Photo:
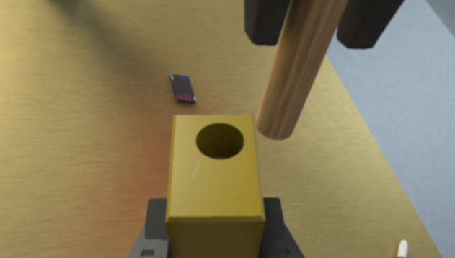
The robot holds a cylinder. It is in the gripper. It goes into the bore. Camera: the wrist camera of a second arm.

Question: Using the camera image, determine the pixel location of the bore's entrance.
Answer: (220, 140)

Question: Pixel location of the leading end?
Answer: (274, 125)

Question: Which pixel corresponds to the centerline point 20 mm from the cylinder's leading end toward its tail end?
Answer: (296, 64)

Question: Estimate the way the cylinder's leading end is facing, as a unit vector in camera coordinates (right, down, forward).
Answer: [-0.13, 0.62, 0.77]

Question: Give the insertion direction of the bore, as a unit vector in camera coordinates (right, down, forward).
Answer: [0.00, 0.60, 0.80]

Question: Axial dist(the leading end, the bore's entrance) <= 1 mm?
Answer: no

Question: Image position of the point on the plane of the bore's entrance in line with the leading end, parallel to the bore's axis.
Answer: (271, 141)

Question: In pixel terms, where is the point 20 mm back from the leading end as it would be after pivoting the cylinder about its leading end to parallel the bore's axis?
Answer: (285, 65)

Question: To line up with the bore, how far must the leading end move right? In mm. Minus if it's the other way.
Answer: -14.4

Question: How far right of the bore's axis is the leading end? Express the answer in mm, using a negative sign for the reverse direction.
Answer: +14.4

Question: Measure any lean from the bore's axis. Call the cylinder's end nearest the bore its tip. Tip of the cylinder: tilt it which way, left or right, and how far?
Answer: 7° to the right

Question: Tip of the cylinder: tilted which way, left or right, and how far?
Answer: 7° to the left

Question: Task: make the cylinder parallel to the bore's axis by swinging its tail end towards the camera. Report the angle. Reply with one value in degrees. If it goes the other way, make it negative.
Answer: +3

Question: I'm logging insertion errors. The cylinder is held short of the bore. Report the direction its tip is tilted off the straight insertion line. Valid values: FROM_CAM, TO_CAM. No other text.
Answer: TO_CAM
